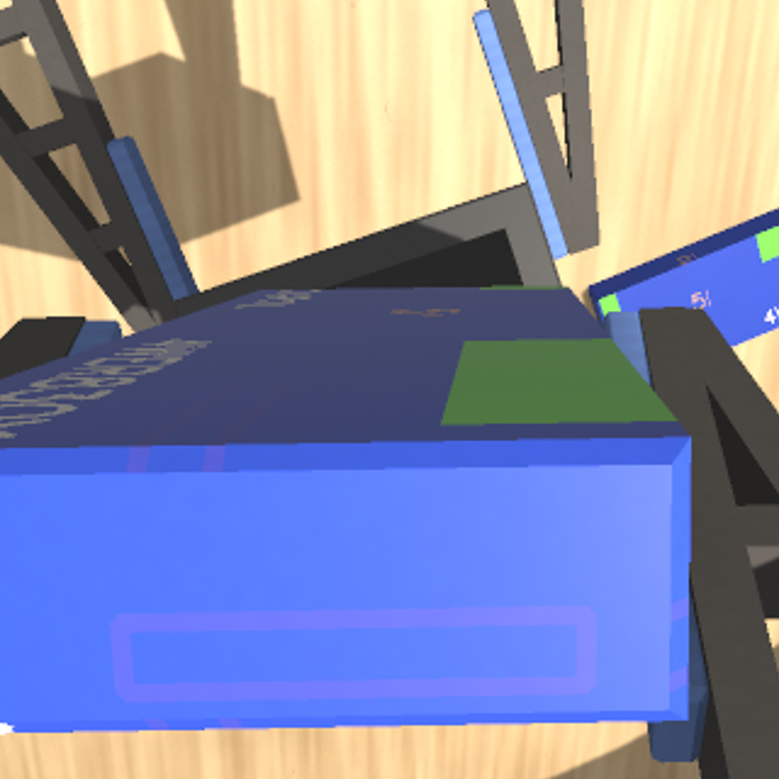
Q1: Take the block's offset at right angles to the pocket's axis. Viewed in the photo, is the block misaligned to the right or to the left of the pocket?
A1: Right
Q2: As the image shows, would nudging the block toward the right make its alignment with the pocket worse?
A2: Yes
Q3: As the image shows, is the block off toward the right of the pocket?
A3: Yes
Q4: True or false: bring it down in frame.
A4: True
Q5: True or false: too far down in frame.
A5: False
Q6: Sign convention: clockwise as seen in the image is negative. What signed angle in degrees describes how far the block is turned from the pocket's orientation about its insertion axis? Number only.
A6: -17.5
